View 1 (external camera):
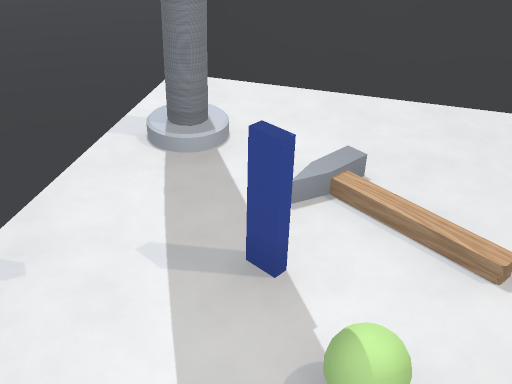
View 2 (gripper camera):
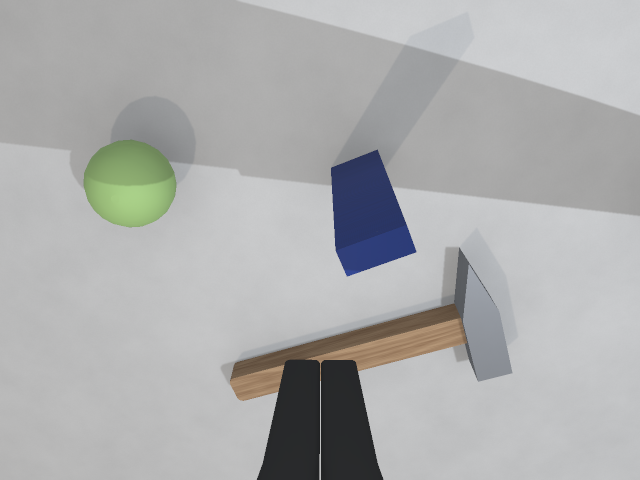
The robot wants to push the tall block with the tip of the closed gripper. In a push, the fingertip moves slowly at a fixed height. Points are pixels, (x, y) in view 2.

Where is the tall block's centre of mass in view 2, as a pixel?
(365, 201)

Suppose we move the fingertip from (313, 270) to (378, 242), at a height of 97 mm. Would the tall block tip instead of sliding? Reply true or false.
true
